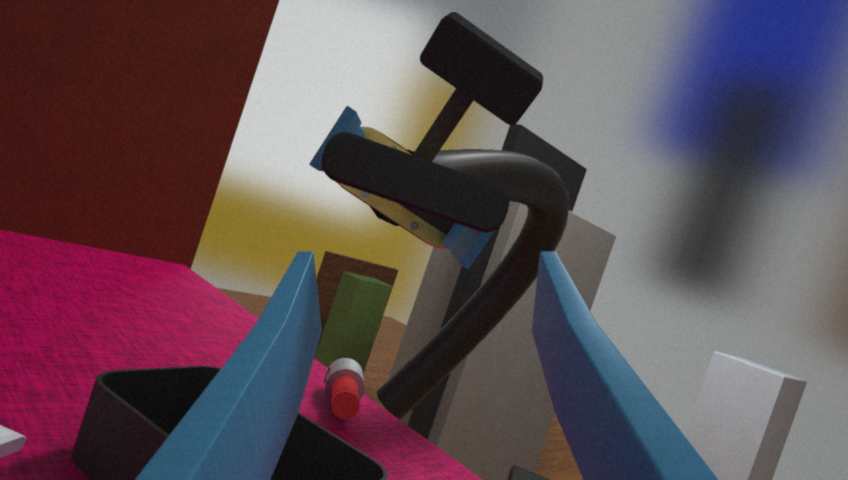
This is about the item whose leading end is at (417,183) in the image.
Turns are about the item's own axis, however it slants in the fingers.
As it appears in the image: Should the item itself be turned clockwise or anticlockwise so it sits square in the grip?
Clockwise
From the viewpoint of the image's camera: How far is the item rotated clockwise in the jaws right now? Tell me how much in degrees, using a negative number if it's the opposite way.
-15
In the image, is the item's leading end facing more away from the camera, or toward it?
Toward
